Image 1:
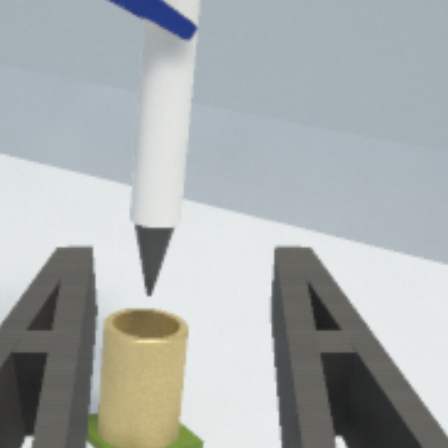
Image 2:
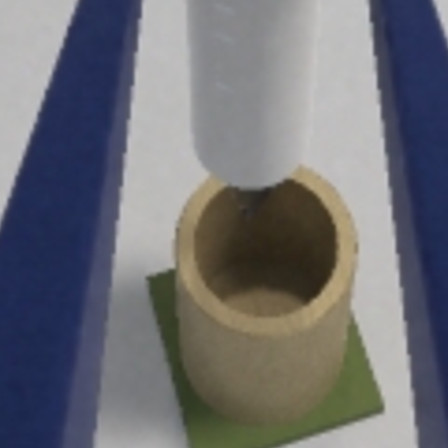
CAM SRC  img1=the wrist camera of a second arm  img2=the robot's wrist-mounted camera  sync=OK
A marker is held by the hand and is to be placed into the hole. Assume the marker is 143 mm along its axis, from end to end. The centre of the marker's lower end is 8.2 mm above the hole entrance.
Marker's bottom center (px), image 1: (149, 295)
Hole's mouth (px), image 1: (146, 324)
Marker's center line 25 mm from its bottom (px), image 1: (155, 214)
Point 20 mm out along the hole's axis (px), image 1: (151, 260)
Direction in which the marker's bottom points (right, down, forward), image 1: [-0.09, 0.95, 0.31]
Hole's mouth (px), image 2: (266, 243)
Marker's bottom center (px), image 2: (249, 212)
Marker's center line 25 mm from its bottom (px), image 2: (251, 125)
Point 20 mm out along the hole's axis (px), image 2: (268, 179)
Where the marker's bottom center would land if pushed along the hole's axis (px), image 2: (249, 238)
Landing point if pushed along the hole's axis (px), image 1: (147, 320)
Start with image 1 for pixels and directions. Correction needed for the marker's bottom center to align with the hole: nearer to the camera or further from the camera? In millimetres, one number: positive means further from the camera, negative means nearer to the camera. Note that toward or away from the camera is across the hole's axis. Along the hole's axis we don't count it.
-2
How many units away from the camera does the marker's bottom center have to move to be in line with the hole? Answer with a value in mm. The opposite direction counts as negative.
-2
